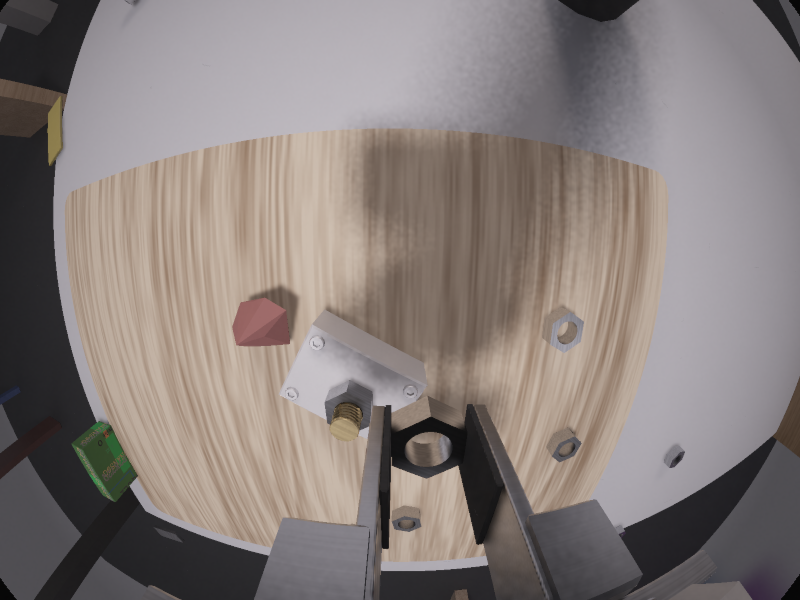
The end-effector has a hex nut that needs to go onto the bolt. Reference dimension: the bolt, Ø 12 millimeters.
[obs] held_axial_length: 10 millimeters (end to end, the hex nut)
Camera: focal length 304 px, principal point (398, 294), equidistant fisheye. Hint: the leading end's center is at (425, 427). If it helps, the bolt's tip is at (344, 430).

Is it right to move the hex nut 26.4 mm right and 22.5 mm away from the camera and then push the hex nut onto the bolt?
No. That move goes the wrong way. Move the hex nut 26.4 mm left and 22.5 mm away from the camera. Then guide it straight on.

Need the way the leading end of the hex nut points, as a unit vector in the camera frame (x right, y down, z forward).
[0.00, -0.21, 0.98]

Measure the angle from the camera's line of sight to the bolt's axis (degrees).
40°

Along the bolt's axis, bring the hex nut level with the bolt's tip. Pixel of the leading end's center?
(420, 388)

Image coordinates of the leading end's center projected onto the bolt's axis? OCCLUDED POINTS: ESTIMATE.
(334, 471)

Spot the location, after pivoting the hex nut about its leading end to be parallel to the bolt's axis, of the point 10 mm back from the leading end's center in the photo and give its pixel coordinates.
(428, 450)

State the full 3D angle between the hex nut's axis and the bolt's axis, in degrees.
1°
